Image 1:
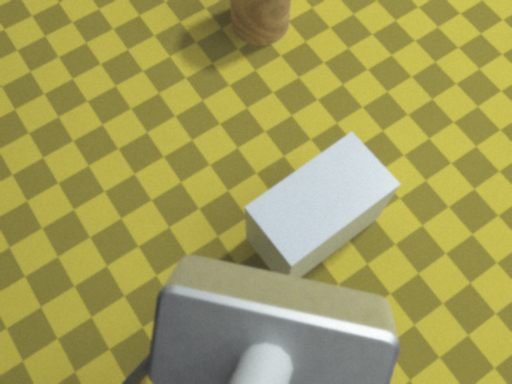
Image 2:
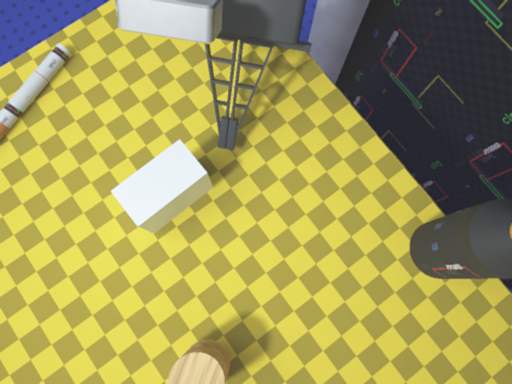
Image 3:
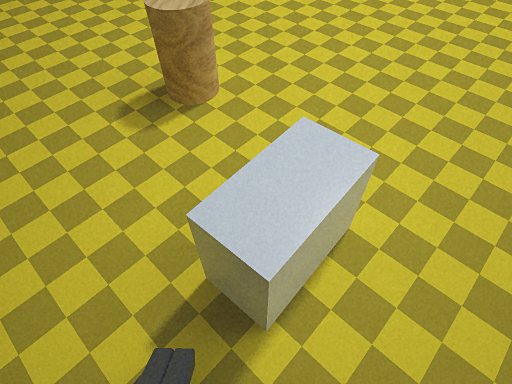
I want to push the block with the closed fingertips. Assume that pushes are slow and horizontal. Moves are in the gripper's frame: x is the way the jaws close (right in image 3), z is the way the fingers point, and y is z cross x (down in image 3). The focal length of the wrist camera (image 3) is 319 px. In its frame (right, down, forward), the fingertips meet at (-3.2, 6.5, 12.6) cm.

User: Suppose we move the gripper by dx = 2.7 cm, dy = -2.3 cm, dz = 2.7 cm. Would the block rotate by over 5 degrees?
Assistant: No

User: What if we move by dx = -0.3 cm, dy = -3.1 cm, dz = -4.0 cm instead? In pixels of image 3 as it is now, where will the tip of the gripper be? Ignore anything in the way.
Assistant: (115, 354)

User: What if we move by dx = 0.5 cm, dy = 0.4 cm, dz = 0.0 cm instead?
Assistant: (187, 365)
